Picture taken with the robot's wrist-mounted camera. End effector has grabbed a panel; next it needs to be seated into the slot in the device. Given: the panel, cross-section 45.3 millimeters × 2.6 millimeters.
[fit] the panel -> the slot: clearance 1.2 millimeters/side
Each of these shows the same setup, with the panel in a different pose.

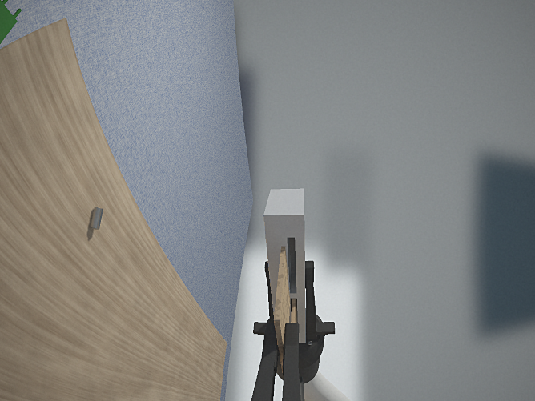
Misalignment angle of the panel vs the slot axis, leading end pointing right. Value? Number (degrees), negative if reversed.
0
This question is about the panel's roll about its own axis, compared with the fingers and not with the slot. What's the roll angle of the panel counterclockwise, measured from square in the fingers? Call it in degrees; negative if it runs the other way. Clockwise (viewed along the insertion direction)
3
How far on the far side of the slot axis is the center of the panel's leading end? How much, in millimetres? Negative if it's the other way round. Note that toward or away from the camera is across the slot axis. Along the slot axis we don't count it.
1.2
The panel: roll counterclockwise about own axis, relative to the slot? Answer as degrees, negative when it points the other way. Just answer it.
1
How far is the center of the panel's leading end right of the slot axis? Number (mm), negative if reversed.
-3.9
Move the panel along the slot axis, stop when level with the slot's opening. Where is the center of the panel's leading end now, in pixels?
(286, 268)
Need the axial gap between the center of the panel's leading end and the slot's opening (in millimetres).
6.7 mm

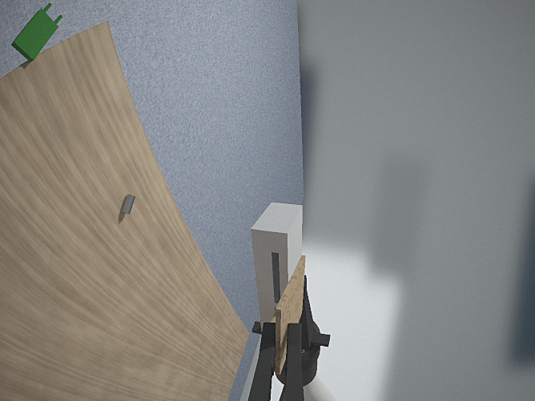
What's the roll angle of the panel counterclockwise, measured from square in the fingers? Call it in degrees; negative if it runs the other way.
-2
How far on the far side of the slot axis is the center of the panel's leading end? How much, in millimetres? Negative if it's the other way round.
-10.2
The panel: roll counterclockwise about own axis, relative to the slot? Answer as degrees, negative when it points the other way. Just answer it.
0
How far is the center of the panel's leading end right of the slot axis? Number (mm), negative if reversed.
17.9
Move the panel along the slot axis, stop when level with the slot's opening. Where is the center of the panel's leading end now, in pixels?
(303, 279)
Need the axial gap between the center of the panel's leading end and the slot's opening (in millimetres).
6.5 mm

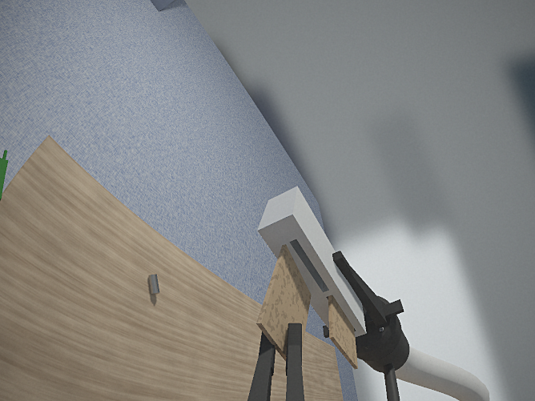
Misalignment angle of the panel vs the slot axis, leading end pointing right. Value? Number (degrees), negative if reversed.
5
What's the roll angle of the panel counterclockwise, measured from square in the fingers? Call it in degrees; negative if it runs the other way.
22
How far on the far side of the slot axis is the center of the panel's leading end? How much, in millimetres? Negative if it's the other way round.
2.0
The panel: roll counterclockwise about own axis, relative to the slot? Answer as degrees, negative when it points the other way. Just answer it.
-7
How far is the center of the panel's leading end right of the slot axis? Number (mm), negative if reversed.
-8.3
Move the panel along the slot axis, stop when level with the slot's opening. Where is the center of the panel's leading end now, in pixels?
(297, 269)
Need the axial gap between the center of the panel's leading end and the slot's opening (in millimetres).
2.3 mm

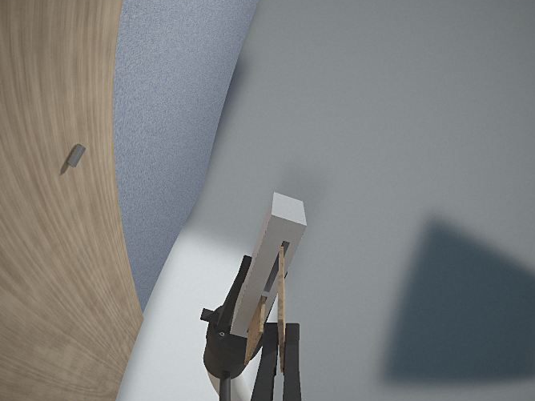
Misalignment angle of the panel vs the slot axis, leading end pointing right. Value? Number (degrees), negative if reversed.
0
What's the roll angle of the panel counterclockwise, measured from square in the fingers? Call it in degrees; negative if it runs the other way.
0
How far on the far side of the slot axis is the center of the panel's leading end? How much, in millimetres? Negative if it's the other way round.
-7.0
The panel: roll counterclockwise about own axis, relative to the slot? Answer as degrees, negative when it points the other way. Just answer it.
20
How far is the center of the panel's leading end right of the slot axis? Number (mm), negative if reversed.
4.6
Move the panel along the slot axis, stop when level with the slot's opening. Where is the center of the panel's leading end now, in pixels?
(282, 260)
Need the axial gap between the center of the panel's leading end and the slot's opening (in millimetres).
17.6 mm

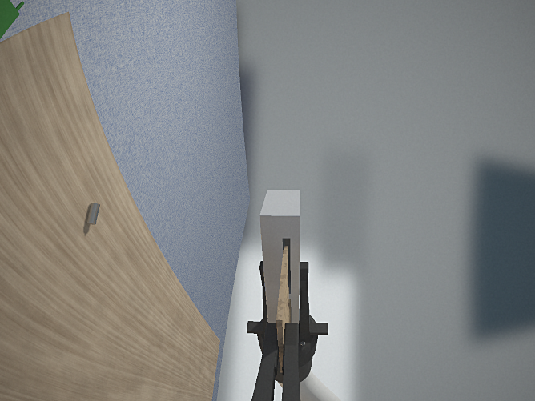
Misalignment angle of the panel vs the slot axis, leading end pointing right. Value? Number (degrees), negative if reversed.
0
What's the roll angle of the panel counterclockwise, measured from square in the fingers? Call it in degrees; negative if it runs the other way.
0
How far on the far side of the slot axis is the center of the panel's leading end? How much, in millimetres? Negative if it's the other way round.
0.0
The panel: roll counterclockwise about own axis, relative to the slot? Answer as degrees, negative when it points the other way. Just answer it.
0
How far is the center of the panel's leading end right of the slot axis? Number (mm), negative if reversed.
0.0
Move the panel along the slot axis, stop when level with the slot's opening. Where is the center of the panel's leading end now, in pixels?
(286, 268)
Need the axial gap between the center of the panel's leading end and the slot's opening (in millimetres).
7.3 mm

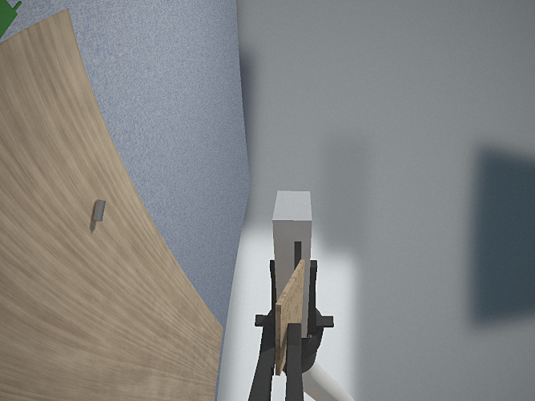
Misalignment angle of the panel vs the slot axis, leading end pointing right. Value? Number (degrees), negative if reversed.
11
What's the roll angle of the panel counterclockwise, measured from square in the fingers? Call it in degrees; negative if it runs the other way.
-2
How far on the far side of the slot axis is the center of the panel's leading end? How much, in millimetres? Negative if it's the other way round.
6.2
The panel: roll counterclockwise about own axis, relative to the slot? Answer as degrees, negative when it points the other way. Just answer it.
0
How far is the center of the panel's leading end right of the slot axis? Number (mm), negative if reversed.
2.7
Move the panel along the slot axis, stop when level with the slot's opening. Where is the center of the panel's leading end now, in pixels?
(301, 275)
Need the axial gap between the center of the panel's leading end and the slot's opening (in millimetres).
15.3 mm
